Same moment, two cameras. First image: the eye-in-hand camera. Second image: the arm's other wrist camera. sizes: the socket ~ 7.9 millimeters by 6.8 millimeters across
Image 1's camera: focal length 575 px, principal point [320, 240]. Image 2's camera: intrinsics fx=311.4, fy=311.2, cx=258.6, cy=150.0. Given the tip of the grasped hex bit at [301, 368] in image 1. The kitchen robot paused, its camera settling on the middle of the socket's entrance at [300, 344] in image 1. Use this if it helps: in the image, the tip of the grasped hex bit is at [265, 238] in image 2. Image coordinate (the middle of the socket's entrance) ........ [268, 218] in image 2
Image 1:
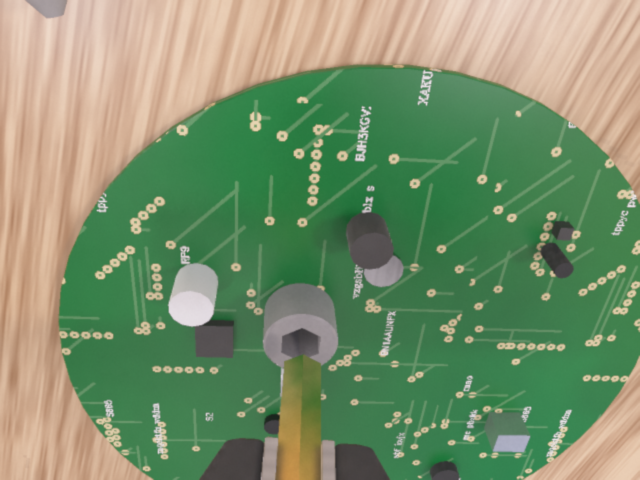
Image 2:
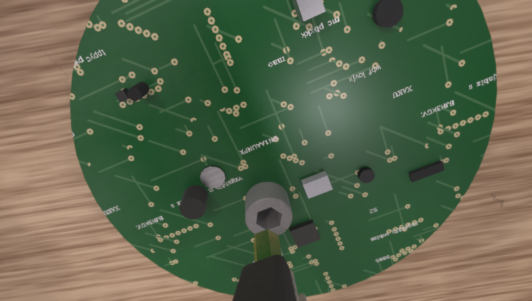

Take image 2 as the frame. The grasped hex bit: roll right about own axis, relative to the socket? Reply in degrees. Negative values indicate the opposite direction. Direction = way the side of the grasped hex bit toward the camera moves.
0
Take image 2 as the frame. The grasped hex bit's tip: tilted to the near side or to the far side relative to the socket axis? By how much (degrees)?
Near side, 3 deg
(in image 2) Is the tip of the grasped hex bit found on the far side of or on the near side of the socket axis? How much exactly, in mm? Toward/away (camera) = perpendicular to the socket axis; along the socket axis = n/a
Far side, 0.6 mm
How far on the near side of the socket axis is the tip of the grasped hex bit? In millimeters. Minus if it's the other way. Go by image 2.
-0.6
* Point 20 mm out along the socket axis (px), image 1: [304, 436]
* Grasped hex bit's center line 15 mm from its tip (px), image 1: [299, 442]
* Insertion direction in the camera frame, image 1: [-0.06, -0.52, 0.85]
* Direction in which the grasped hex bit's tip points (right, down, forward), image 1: [0.00, -0.52, 0.85]
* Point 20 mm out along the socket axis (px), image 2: [275, 273]
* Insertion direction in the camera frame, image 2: [-0.04, -0.40, 0.92]
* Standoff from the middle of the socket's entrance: 7.4 mm
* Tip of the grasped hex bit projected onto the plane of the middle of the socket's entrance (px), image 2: [264, 221]
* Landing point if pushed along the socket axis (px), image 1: [300, 338]
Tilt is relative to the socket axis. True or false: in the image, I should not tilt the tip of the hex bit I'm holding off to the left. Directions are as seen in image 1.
False
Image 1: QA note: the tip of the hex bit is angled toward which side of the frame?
Right
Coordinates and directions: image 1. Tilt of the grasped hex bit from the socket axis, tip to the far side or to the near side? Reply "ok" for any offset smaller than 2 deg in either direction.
ok
